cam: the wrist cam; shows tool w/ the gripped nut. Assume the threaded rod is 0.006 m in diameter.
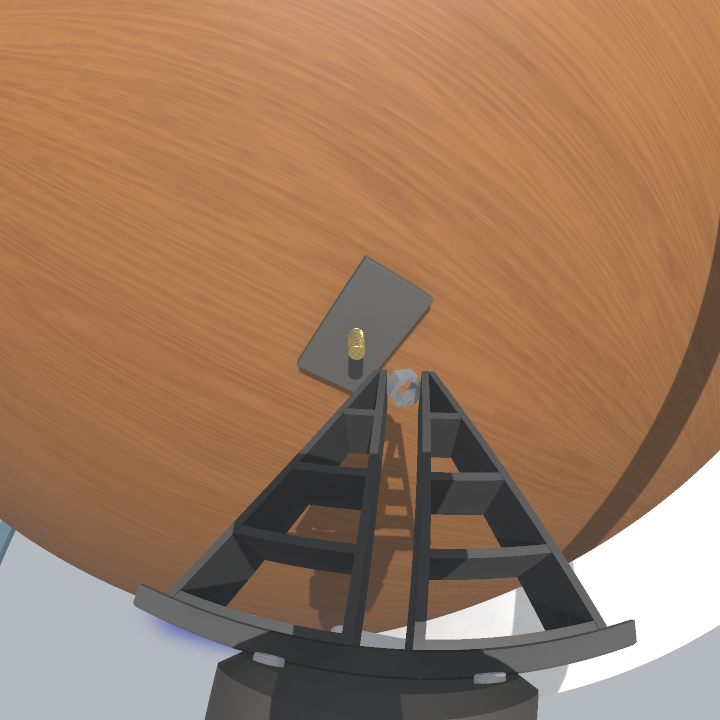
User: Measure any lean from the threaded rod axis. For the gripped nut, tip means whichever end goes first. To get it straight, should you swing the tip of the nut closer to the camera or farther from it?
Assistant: closer
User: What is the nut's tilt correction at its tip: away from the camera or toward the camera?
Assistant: The tip needs 5° toward the camera.
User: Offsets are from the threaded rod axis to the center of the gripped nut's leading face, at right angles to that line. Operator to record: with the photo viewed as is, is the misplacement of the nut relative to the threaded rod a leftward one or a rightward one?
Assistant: Rightward
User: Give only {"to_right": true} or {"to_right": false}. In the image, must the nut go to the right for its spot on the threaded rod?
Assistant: {"to_right": false}
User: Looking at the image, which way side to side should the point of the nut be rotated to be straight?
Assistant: Right
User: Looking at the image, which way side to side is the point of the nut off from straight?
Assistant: Left
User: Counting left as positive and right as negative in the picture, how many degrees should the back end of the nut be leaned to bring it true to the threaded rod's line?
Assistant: 16°
